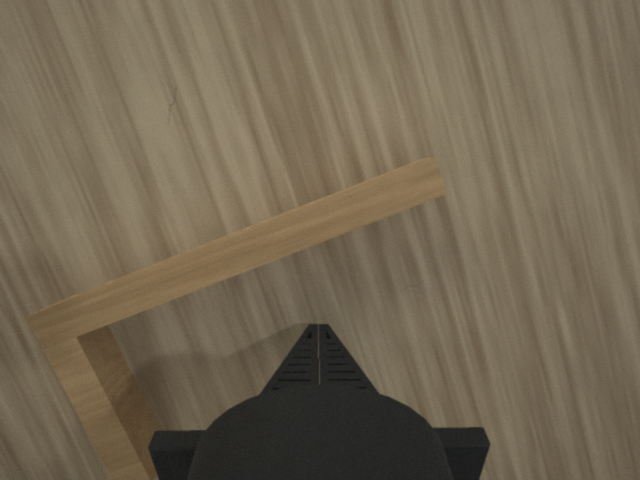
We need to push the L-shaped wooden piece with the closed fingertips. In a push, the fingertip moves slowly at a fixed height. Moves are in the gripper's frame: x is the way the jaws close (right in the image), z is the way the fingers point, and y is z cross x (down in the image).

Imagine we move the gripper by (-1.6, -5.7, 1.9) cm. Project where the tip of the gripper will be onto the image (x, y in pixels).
(278, 187)

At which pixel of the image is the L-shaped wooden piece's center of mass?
(199, 298)

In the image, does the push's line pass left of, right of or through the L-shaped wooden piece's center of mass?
Right of it

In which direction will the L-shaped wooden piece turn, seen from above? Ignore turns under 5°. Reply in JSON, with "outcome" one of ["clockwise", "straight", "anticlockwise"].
{"outcome": "anticlockwise"}

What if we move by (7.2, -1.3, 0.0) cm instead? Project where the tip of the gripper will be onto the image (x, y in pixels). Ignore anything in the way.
(496, 304)

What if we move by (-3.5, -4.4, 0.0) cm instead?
(222, 240)

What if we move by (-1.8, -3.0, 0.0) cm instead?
(272, 271)

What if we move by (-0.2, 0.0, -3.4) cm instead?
(314, 399)
